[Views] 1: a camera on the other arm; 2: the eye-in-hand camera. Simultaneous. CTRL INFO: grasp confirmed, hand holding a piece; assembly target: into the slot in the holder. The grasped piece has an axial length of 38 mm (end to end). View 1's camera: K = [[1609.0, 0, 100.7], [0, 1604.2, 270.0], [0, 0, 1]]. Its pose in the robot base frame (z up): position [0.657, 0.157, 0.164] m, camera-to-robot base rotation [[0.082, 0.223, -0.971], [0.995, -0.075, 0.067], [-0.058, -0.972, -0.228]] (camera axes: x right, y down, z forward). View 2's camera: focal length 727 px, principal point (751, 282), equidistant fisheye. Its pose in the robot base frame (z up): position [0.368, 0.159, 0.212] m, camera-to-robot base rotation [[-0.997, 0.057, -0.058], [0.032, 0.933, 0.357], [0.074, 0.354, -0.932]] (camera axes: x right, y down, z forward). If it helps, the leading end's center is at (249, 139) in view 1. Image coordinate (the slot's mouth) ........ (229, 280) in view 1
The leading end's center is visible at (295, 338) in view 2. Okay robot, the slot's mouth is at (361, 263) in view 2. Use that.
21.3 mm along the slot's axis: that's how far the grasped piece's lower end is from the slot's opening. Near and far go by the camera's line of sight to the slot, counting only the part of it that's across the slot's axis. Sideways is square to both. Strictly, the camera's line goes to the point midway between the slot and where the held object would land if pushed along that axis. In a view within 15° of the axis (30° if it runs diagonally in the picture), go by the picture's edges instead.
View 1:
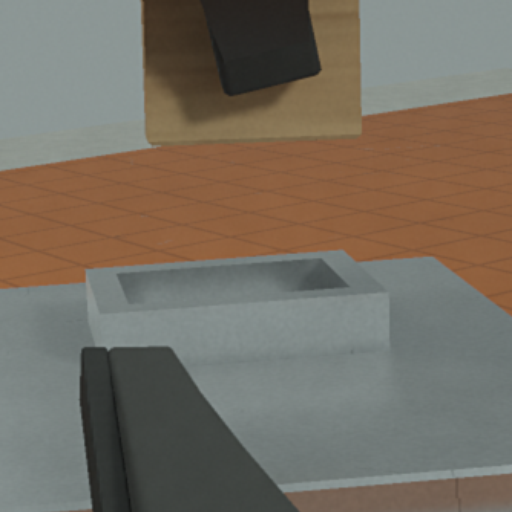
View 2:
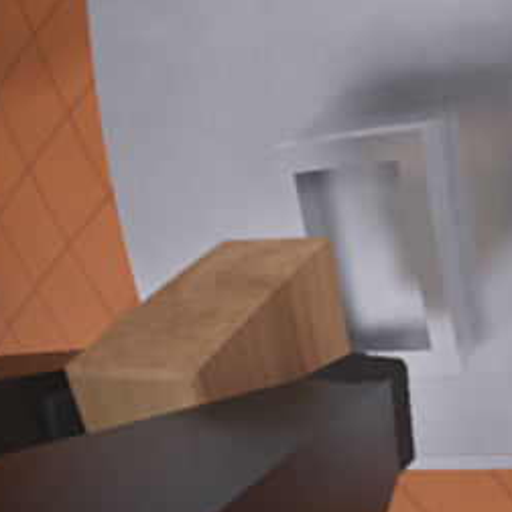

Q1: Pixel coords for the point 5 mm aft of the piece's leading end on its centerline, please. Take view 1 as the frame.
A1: (248, 105)

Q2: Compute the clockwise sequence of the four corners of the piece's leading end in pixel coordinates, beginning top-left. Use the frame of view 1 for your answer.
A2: (149, 140), (340, 133), (356, 138), (152, 146)

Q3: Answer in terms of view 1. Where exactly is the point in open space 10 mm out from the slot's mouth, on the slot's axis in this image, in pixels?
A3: (226, 214)

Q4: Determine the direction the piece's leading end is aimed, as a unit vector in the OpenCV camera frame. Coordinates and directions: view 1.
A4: [0.04, 0.99, 0.13]

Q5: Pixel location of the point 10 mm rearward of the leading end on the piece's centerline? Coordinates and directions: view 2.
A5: (268, 372)

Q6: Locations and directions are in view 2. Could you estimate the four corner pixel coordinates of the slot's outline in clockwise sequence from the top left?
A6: (293, 173), (397, 160), (432, 350), (333, 354)

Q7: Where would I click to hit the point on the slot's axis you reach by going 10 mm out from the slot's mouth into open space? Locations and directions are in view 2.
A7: (335, 285)

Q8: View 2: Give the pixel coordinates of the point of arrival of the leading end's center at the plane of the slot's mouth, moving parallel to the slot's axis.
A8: (354, 284)

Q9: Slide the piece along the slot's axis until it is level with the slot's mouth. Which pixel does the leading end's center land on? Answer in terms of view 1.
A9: (254, 281)

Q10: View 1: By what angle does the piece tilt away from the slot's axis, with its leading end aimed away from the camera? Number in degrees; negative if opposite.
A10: -6

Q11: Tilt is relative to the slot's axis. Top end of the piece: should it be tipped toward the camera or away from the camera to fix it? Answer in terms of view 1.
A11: toward

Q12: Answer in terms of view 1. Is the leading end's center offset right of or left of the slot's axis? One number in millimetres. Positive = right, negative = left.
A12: 3.8

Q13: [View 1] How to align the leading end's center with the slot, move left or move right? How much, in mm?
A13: 3.8 mm left

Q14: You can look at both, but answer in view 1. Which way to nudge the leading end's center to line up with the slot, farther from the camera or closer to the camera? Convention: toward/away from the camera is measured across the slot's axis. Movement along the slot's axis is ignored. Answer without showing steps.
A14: Farther

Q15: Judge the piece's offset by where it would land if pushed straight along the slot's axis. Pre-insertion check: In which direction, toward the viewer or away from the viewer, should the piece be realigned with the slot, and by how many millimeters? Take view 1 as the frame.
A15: Away from the viewer, 1.5 mm
